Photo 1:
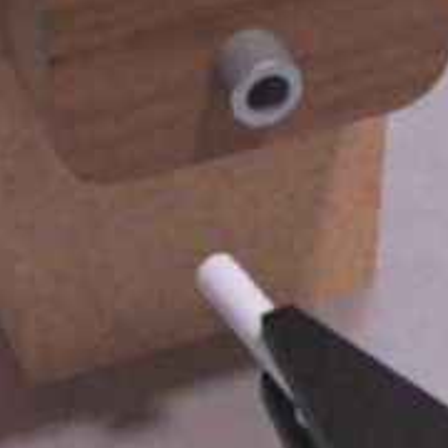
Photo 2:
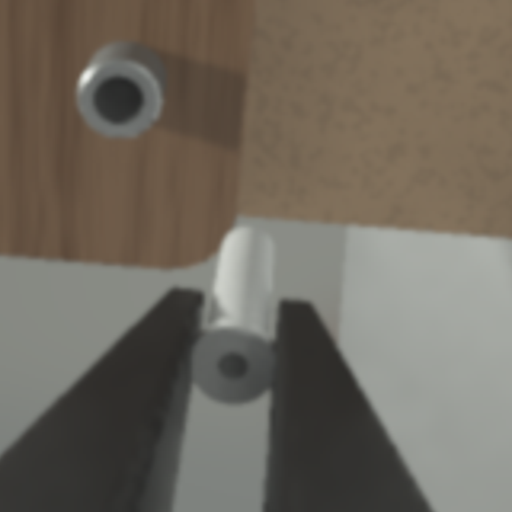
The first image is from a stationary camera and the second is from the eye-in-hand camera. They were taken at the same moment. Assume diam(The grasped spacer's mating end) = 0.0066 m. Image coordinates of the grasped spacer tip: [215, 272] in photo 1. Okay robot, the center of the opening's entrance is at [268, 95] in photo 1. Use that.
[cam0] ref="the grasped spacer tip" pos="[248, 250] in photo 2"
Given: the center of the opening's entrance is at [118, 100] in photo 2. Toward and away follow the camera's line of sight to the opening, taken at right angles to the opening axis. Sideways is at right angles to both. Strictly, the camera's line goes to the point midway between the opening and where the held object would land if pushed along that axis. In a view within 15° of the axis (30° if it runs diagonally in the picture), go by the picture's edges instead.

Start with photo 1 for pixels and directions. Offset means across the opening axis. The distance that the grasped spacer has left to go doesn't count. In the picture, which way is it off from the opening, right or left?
left
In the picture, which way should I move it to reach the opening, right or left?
right
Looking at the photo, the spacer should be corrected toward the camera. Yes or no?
Yes
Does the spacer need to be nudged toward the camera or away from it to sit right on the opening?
Toward it
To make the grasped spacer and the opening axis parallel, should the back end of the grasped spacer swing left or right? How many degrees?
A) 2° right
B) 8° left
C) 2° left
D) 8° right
B
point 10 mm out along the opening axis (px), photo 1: [295, 137]
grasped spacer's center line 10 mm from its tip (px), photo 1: [249, 312]
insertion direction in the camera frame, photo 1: [-0.43, -0.76, 0.49]
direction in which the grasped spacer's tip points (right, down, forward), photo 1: [-0.54, -0.69, 0.48]
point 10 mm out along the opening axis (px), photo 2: [108, 129]
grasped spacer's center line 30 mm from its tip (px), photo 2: [234, 355]
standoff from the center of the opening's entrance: 12.8 mm
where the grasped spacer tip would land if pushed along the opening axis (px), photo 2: [250, 206]
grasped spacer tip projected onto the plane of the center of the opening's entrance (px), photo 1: [183, 217]
